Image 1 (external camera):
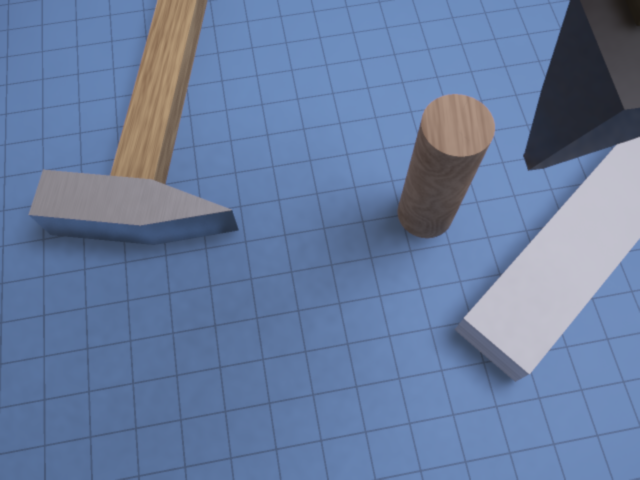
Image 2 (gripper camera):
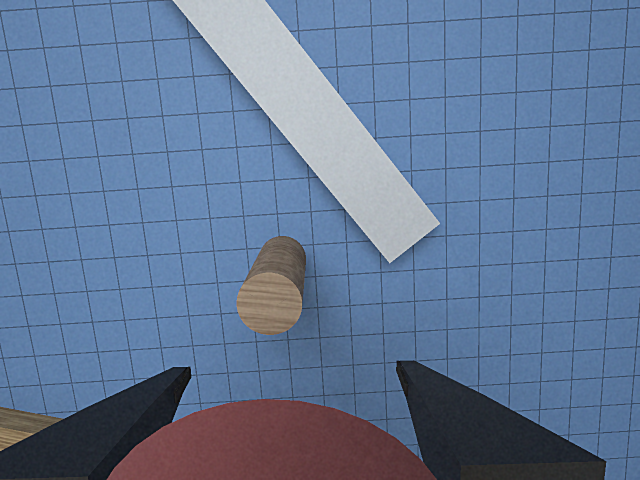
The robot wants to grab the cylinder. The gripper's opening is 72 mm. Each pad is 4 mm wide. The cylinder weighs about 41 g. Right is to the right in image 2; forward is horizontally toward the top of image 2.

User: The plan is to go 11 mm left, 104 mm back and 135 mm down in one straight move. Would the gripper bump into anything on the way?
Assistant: No.
